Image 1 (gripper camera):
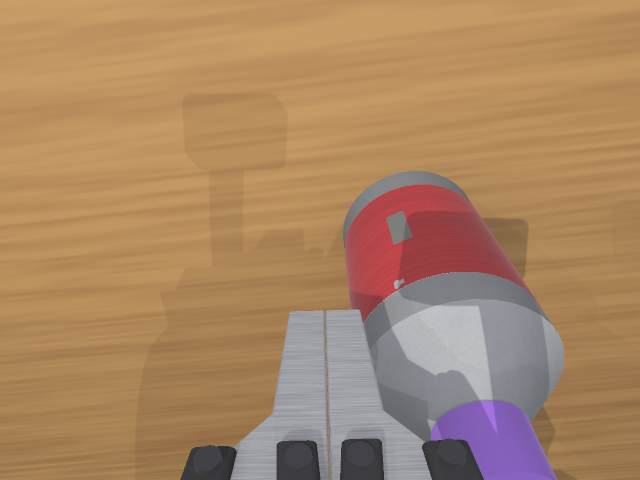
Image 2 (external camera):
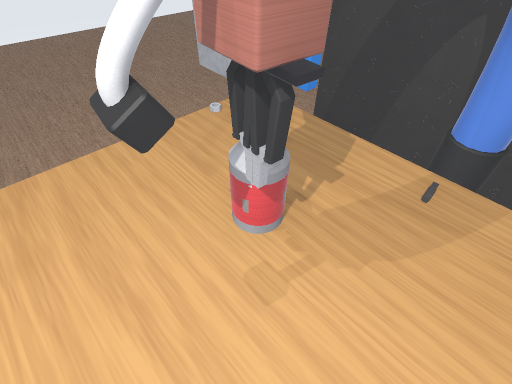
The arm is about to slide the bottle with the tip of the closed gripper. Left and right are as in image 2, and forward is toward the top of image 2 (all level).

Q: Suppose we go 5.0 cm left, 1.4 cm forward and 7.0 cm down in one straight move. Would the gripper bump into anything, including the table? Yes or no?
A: No
